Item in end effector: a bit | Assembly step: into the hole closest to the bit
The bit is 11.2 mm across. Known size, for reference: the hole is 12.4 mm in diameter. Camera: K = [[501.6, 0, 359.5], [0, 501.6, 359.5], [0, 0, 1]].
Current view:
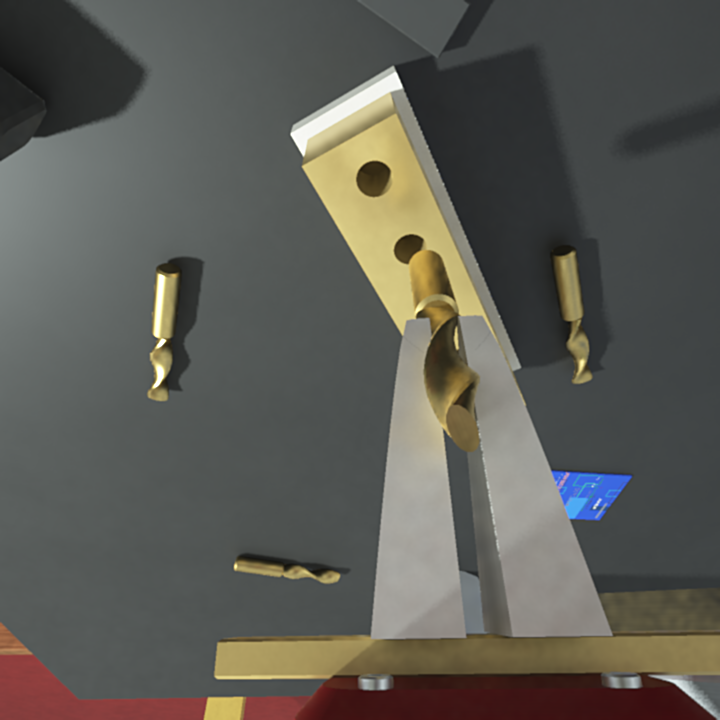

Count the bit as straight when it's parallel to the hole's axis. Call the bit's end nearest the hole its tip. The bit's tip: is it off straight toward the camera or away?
Away, by 10°.
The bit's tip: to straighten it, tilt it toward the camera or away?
Toward, by 10°.
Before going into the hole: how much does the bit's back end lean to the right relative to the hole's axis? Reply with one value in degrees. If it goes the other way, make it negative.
-1
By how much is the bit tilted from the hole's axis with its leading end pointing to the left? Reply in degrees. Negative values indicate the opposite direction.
-1
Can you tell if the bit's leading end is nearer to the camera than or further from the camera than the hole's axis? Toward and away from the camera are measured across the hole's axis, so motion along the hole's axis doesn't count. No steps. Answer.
Nearer
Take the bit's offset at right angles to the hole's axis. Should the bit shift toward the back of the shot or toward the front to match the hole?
Toward the back
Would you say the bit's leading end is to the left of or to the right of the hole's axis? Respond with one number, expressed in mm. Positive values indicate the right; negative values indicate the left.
4.0
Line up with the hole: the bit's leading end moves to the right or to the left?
Left
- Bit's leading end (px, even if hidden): [426, 265]
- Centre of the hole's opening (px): [410, 249]
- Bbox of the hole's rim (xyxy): [393, 234, 427, 264]
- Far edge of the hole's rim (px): [413, 263]
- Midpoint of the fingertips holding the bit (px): [443, 321]
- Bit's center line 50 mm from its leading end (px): [442, 338]
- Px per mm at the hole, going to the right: 2.7
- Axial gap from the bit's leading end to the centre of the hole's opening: 24.7 mm
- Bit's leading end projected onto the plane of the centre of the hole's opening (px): [417, 231]
